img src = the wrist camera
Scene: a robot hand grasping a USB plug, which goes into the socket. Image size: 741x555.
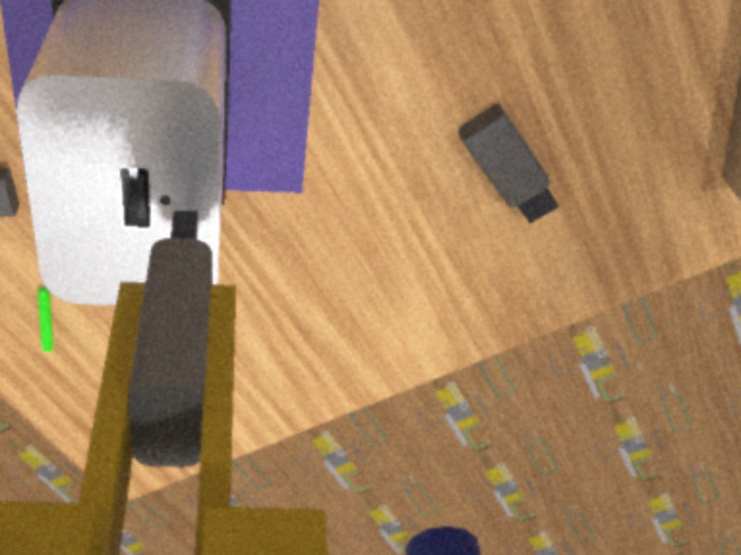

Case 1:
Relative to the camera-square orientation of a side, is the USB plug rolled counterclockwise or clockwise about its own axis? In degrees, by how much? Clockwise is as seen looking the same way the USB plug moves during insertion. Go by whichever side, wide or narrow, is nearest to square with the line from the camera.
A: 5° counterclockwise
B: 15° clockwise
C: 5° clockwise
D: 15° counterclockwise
A
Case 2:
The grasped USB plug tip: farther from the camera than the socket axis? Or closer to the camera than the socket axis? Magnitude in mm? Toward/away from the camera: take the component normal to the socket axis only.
2.1 mm farther
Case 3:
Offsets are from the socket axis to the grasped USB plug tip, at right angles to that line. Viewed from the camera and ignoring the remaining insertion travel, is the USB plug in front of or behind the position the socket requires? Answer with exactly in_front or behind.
behind
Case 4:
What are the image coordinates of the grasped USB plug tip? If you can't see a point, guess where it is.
(186, 238)
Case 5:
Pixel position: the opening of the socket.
(136, 198)
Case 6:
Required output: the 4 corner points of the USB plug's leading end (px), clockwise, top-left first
(173, 209), (198, 210), (198, 265), (174, 264)
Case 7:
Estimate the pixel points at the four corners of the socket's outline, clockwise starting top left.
(119, 167), (148, 168), (151, 228), (123, 227)
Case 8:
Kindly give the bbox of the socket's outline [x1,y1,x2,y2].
[119, 167, 151, 228]
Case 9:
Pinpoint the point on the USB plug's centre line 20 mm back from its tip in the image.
(179, 307)
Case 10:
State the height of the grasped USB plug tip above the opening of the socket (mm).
7.0
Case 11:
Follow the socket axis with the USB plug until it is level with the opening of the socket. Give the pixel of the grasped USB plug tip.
(188, 216)
